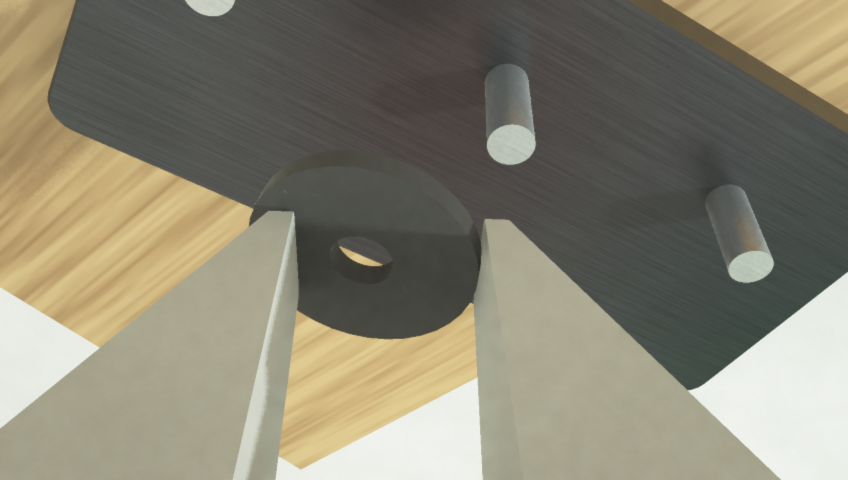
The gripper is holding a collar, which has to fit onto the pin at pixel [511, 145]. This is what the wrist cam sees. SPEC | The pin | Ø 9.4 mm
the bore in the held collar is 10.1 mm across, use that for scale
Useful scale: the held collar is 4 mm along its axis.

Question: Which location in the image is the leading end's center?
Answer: [367, 242]
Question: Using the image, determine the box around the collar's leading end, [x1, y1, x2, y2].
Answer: [257, 149, 481, 320]
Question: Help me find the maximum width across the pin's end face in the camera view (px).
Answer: 48 px
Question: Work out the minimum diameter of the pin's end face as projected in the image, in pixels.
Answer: 40 px
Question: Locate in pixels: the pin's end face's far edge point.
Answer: [509, 164]
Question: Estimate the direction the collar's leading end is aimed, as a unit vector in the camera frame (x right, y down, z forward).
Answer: [0.19, -0.67, 0.72]
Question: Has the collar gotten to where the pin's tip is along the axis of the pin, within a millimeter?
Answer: no
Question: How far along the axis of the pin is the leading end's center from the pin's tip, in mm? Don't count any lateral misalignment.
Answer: 37.0 mm
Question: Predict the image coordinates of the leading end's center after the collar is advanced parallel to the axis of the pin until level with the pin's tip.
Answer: [384, 114]
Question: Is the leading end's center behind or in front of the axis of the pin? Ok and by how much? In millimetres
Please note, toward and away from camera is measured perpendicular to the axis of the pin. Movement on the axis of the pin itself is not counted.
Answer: in front, 6.4 mm
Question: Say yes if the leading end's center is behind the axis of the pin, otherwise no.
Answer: no
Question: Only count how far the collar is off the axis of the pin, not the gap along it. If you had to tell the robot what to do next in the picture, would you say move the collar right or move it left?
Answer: I'd say move it right.
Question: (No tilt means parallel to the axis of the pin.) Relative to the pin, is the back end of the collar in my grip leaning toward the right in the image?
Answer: No
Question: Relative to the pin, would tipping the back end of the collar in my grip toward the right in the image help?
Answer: Yes
